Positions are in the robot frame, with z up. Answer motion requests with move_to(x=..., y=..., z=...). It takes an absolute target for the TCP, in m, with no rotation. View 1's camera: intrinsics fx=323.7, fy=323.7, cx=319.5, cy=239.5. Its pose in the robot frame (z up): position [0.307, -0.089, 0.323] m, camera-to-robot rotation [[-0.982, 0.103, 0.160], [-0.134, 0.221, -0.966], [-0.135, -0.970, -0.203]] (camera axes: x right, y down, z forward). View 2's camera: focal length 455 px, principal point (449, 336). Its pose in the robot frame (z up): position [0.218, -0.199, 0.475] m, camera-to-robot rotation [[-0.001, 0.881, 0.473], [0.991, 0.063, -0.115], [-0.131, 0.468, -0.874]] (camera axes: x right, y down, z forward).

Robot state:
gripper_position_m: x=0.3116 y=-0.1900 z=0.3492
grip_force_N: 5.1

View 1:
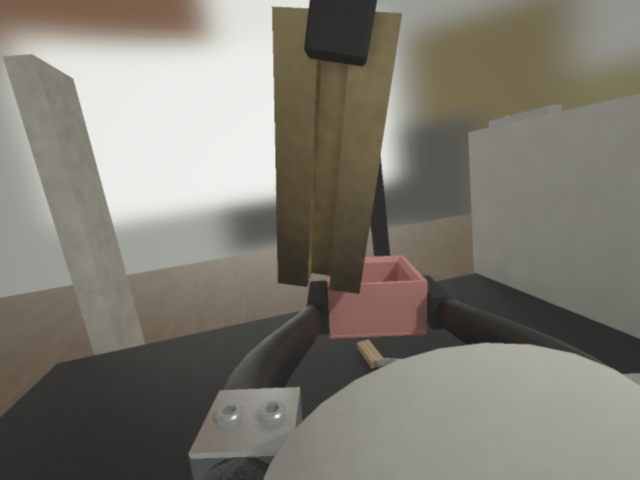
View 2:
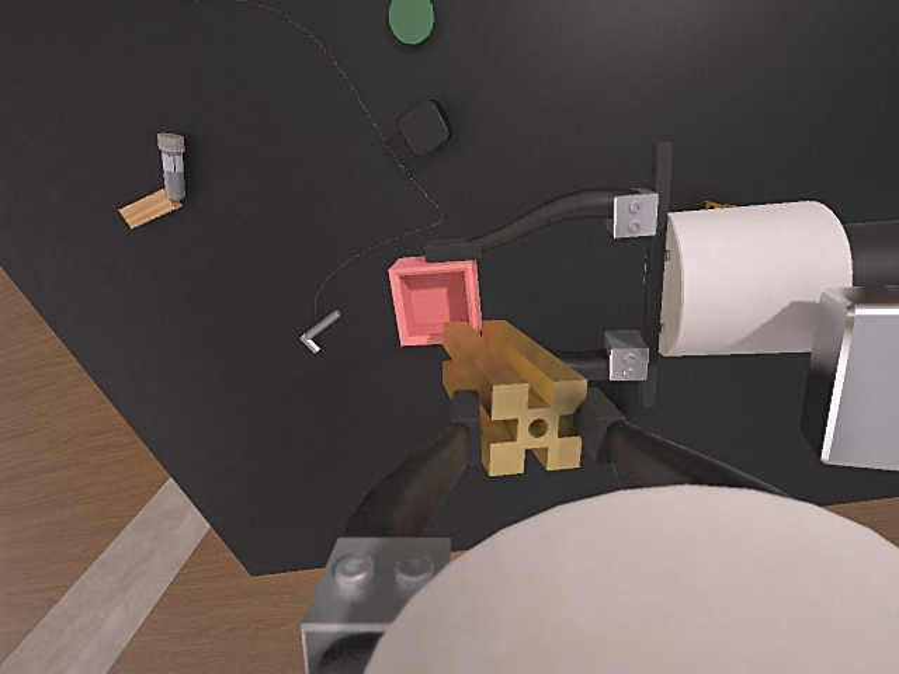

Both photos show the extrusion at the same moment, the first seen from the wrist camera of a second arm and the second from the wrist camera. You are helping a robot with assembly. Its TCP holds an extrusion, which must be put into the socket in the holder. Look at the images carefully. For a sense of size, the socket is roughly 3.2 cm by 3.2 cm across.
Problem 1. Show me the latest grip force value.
5.1 N

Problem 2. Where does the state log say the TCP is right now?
x=0.3116 y=-0.1900 z=0.3492

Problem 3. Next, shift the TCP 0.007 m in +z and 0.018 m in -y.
move_to(x=0.3116, y=-0.2080, z=0.3562)

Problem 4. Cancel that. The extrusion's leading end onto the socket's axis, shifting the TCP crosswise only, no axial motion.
move_to(x=0.2930, y=-0.2103, z=0.3477)
